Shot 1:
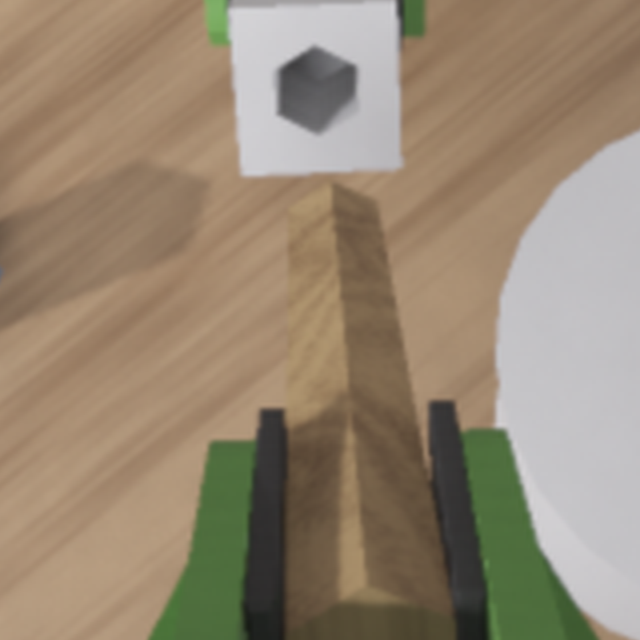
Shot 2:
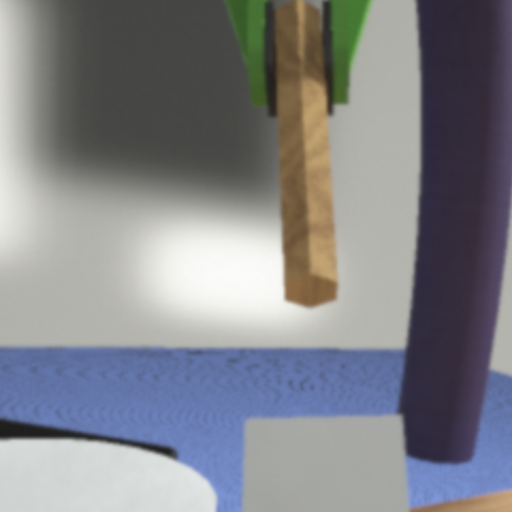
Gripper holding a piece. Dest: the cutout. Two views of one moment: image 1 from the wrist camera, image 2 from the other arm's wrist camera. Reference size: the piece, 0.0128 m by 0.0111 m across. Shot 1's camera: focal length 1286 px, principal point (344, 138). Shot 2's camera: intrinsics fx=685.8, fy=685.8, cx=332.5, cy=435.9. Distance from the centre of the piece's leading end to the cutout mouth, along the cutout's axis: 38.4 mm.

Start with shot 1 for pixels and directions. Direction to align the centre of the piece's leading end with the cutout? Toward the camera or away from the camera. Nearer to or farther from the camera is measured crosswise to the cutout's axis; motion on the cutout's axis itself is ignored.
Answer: Toward
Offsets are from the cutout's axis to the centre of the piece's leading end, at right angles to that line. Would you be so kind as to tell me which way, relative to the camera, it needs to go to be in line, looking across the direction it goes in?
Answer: Toward the camera
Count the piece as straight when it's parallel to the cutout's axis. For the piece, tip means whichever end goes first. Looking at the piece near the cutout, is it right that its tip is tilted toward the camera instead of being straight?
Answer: No
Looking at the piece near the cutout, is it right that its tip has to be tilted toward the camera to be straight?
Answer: Yes
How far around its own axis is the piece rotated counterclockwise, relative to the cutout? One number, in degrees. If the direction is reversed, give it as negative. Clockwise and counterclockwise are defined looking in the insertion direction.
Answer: 2
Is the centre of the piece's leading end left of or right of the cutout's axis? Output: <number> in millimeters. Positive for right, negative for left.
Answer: 2.3
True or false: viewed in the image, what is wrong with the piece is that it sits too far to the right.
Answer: True
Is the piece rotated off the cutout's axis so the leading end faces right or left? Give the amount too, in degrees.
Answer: Left, 1°
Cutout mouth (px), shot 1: (317, 90)
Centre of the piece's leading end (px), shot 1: (334, 228)
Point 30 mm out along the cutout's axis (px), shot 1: (316, 167)
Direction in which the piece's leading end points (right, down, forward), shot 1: [-0.04, -0.30, 0.95]
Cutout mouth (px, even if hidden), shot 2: (324, 451)
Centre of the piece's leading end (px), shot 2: (310, 291)
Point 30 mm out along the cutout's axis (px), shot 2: (321, 311)
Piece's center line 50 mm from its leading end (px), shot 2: (301, 109)
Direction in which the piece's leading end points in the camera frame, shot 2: [0.05, 0.93, -0.37]
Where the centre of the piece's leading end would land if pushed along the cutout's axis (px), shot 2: (313, 463)
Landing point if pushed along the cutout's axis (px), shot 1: (332, 120)
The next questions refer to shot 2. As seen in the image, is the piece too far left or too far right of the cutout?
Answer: Too far left
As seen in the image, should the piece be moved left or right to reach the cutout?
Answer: Right
